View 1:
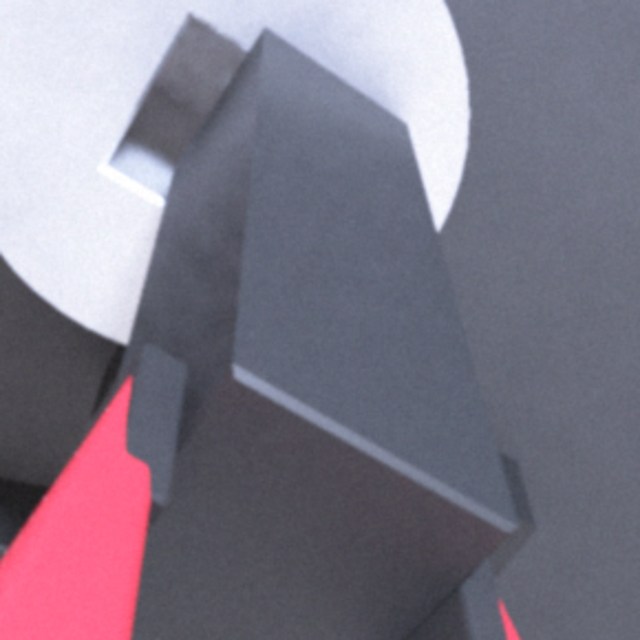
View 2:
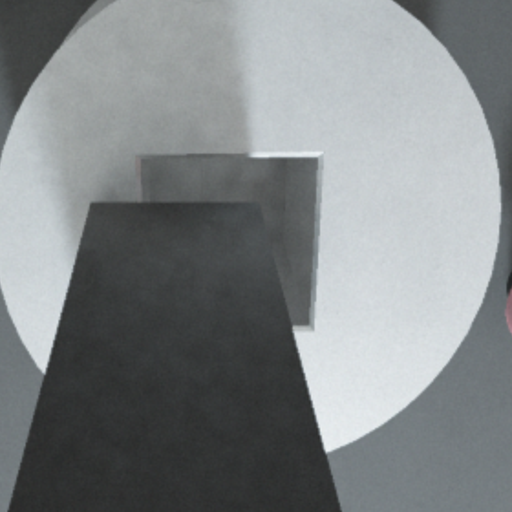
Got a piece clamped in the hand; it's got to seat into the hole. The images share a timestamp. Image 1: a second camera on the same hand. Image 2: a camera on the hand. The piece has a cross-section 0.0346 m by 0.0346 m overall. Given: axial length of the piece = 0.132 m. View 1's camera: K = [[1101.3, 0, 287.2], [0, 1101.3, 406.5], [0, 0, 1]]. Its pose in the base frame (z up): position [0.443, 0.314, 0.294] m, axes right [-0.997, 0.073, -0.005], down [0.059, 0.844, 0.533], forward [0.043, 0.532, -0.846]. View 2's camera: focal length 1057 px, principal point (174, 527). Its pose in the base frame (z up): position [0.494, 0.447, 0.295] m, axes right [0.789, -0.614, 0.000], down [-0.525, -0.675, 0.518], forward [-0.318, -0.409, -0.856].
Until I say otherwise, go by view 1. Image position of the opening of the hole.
(223, 142)
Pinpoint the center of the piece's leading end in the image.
(289, 145)
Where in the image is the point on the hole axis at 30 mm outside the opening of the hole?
(214, 196)
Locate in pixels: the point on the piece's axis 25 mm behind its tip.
(288, 189)
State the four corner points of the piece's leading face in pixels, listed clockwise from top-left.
(266, 30), (402, 123), (310, 248), (179, 166)
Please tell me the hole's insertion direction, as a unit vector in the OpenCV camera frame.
[0.01, -0.53, 0.85]
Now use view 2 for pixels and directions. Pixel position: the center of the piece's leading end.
(174, 282)
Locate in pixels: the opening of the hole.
(228, 247)
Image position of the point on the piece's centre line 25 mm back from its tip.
(174, 323)
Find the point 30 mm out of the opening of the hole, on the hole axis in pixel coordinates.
(235, 293)
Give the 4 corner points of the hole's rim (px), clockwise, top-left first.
(140, 159), (319, 157), (309, 327), (145, 329)
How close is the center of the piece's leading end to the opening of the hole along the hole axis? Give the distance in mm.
1.0 mm
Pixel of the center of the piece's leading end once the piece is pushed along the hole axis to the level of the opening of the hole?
(174, 281)
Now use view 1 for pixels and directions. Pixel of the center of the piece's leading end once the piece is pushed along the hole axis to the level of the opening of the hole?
(289, 143)
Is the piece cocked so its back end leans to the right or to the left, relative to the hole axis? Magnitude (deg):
0 deg
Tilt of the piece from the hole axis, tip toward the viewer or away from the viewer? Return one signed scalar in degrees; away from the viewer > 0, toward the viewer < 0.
0
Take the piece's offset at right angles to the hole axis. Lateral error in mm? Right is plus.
13.5 mm
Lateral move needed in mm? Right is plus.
-13.5 mm
